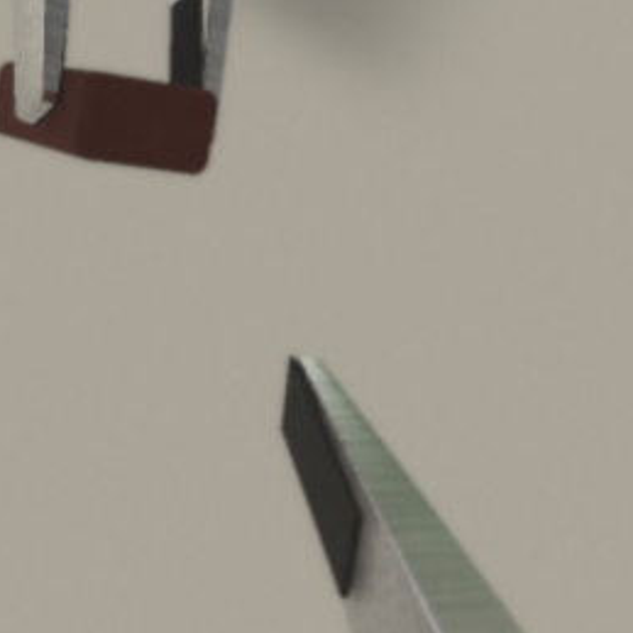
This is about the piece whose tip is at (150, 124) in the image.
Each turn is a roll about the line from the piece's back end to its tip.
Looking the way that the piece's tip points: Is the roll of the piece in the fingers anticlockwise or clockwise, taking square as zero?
Clockwise
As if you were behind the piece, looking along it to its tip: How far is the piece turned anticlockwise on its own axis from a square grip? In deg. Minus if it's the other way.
-7
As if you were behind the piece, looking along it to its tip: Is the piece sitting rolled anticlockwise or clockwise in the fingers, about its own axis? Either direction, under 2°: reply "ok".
Clockwise
